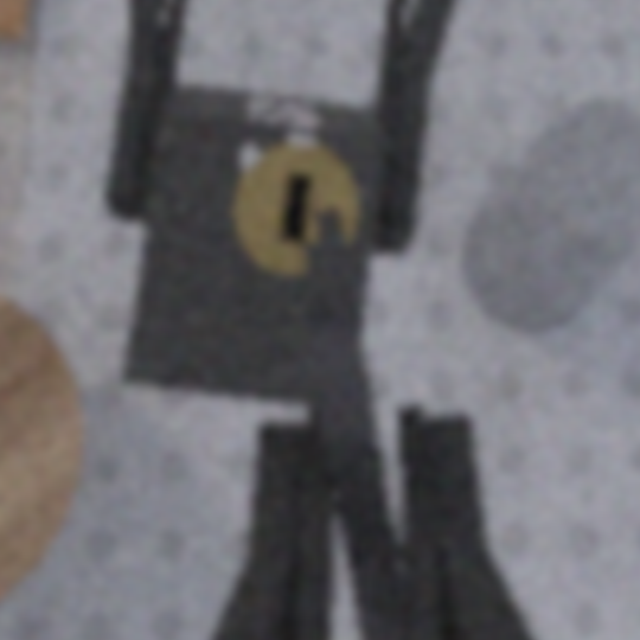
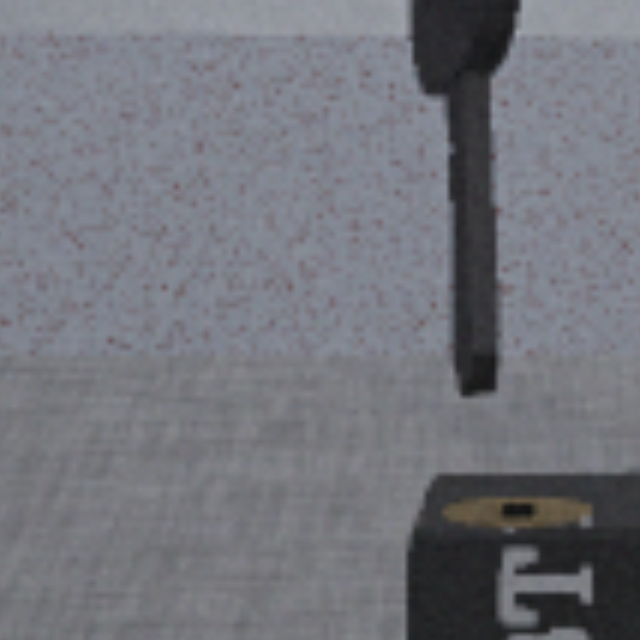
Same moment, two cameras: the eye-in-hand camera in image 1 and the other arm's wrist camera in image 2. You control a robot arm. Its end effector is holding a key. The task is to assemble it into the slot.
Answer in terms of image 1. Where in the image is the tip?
[331, 230]
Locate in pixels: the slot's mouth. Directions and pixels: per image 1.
[296, 208]
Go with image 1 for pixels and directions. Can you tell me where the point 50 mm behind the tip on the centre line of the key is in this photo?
[364, 517]
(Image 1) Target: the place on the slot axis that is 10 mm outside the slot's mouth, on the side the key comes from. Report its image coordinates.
[297, 224]
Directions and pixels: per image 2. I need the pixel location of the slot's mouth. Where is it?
[517, 511]
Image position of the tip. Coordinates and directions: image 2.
[477, 394]
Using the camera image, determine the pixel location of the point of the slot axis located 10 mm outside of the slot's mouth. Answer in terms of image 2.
[518, 385]
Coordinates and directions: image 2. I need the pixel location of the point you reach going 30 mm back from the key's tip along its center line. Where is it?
[465, 47]
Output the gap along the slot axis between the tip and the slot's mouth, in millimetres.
9.3 mm
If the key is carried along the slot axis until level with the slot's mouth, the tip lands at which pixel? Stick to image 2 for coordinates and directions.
[476, 511]
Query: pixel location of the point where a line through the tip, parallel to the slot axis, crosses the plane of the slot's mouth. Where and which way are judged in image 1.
[329, 214]
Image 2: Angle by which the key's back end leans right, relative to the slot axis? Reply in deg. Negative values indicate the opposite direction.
-3
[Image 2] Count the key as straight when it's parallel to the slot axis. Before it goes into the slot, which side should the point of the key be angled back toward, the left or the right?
It should be angled back toward the left.
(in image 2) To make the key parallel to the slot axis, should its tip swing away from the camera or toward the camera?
away
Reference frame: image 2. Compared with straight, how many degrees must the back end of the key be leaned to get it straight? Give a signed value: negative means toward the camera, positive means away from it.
-13°
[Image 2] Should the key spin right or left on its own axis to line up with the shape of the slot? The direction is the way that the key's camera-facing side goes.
left
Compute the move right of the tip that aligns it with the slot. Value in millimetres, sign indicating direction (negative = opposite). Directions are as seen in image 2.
+3.4
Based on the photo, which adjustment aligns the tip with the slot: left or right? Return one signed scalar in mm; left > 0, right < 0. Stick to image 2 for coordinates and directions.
-3.4
